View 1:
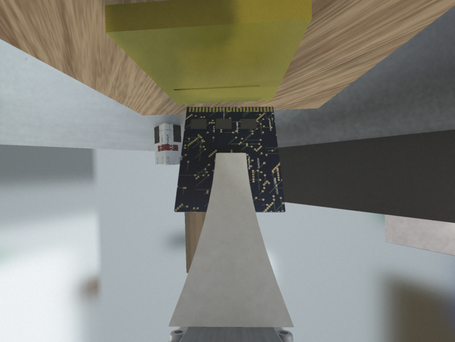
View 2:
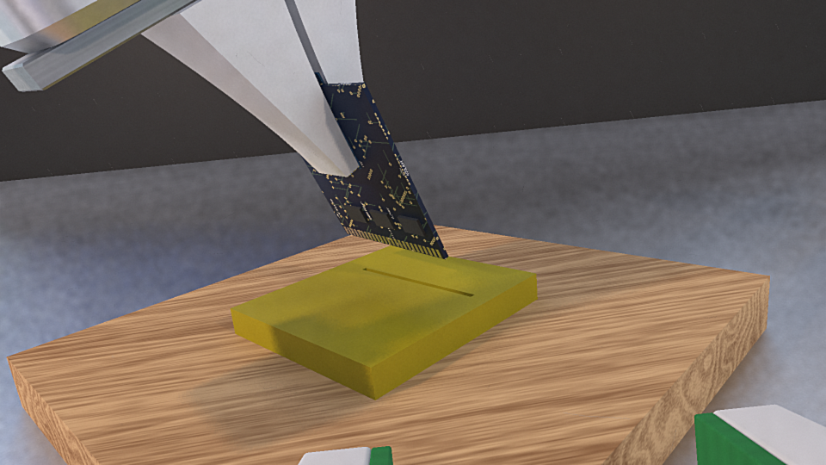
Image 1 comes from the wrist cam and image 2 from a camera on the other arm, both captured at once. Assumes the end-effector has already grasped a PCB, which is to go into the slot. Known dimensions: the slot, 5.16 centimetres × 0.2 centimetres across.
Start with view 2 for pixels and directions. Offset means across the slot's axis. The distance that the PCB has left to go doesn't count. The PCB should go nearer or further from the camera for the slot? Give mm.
Nearer, 6 mm.

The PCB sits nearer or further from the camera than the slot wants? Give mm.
Further, 6 mm.

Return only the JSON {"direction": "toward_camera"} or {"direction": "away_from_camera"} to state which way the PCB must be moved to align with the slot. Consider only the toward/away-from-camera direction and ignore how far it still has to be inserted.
{"direction": "toward_camera"}

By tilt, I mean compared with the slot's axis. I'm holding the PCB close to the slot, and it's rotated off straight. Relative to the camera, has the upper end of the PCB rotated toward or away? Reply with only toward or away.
toward

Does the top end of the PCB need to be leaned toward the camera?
No

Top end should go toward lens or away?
away

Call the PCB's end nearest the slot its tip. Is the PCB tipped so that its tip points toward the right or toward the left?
Its tip points toward the right.

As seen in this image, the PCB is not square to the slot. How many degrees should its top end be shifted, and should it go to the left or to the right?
18 degrees, to the right

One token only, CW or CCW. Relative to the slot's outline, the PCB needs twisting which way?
CCW

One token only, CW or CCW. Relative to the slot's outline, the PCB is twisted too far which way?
CW

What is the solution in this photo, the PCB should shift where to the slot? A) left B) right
B

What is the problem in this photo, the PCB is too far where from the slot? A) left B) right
A
